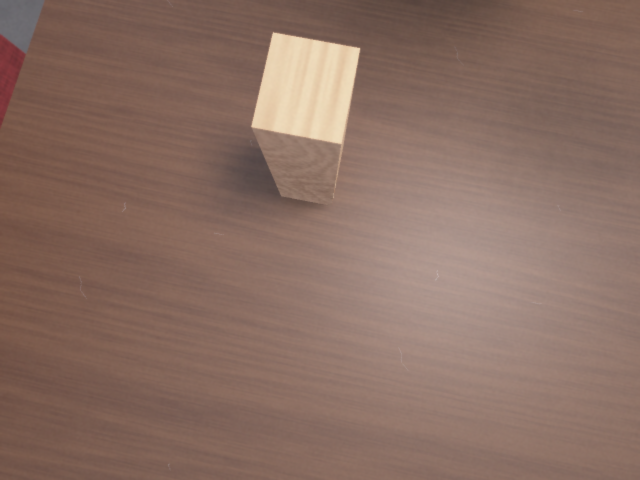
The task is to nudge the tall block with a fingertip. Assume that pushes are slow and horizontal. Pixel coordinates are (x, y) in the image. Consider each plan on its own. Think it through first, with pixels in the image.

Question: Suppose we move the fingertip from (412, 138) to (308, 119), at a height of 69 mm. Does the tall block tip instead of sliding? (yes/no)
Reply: Center of mass: (310, 142)
The push is 69 mm up, and the edge of the base is 15 mm past the center of mass.
Tipping takes table friction over about 0.2, and most tables have more.
Answer: yes

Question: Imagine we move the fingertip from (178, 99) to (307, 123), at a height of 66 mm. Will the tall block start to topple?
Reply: Center of mass: (310, 142)
The push is 66 mm up, and the edge of the base is 15 mm past the center of mass.
Tipping takes table friction over about 0.2, and most tables have more.
Answer: Yes.
